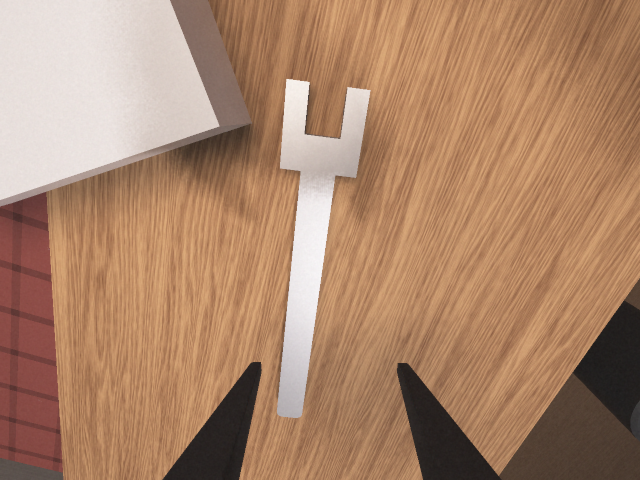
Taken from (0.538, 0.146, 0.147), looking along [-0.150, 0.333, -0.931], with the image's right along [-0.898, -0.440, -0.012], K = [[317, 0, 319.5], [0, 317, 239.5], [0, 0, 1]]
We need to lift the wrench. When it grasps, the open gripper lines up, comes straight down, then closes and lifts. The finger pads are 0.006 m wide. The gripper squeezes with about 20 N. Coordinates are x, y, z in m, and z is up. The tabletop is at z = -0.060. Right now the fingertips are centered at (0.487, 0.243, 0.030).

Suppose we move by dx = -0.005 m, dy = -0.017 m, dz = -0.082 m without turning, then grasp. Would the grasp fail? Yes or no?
Yes

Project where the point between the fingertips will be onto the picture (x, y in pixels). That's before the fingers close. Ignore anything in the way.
(344, 265)

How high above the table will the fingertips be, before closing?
0.008 m
